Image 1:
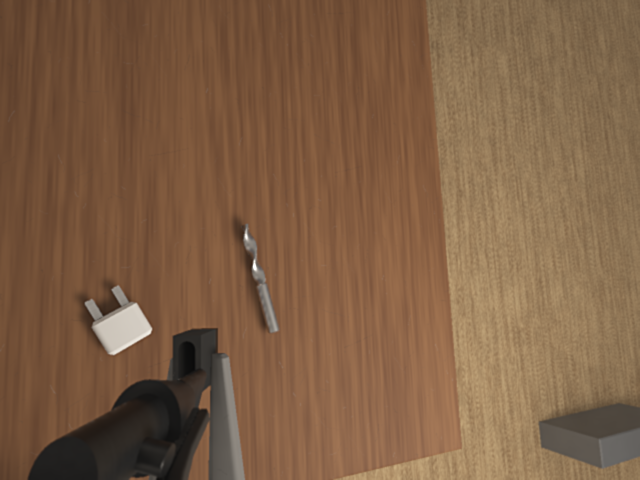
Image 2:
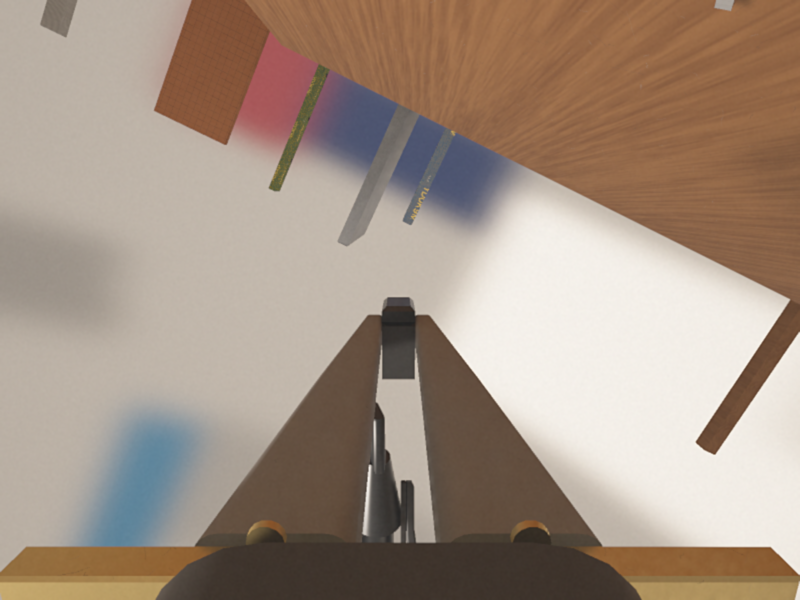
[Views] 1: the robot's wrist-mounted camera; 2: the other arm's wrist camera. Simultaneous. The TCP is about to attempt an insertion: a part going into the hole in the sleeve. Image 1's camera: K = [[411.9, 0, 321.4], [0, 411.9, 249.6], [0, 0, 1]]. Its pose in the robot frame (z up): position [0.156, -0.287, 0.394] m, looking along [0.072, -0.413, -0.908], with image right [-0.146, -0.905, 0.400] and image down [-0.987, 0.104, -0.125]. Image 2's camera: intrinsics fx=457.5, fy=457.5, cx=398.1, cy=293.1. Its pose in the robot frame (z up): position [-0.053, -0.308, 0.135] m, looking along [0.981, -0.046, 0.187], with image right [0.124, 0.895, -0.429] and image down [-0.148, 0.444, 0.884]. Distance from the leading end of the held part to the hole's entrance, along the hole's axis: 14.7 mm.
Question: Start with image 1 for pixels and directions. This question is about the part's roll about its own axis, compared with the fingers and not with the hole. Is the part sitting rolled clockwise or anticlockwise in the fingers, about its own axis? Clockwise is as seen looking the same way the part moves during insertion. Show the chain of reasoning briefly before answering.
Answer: Across its tip, its midline runs from (190, 388) to (202, 391)
Square in the fingers, that would run from (190, 390) to (202, 390)
So it's rolled about 14° clockwise
So: Clockwise

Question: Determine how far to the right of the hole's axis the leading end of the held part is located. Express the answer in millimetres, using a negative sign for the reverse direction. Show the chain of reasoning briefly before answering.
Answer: Tip at (196, 390), hole at (186, 364)
Gap along the axis ≈ 14.7 mm
Pushed straight in, it lands at (207, 381)
Its miss has a component of 21.4 px to the right
Scale that way ≈ 2.24 px/mm
Offset = 21.4 / 2.24 = 9.6 mm
So: 9.6

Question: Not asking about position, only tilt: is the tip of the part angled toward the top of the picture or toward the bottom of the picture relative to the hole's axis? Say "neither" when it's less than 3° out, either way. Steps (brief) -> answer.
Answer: Tip at (196, 390)
50 mm back along its center line: (138, 431)
If it were straight, that would be at (137, 437)
The difference has a component of 6.1 px toward the top of the picture
At about 3.61 px/mm, that's 6.1 / 3.61 = 1.7 mm
Its back end leans asin(1.7 / 50) = 2° that way, so its tip points toward the bottom of the picture
So: neither

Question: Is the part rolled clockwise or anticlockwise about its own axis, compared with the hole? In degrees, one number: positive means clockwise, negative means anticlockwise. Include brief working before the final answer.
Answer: Across its tip, its midline runs from (190, 388) to (202, 391)
Matched to the hole, that would run from (190, 390) to (202, 390)
So it's rolled about 14° clockwise
So: 14

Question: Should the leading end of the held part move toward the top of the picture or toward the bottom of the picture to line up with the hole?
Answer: Up

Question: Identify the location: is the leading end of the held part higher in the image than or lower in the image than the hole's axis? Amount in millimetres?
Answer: Lower, 7.2 mm
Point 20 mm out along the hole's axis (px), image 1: (168, 374)
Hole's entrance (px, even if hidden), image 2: (398, 369)
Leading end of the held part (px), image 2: (375, 410)
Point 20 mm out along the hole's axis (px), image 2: (398, 415)
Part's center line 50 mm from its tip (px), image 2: (376, 521)
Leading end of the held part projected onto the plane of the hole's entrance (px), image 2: (374, 375)
